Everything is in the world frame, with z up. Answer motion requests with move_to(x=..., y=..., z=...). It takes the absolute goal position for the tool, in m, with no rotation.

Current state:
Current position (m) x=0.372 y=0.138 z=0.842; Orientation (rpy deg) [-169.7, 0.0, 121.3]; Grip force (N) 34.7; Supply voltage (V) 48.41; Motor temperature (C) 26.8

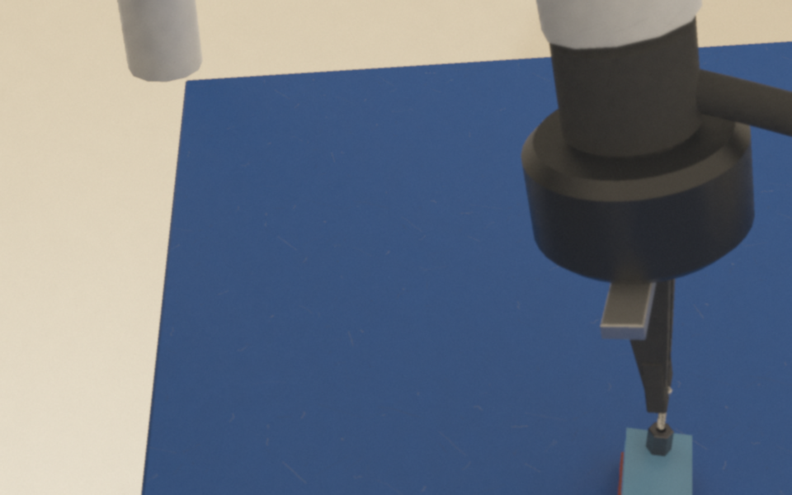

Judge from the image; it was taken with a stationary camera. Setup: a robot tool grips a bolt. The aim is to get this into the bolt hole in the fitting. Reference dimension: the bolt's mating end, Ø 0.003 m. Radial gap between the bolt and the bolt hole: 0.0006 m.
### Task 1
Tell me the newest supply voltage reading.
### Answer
48.41 V
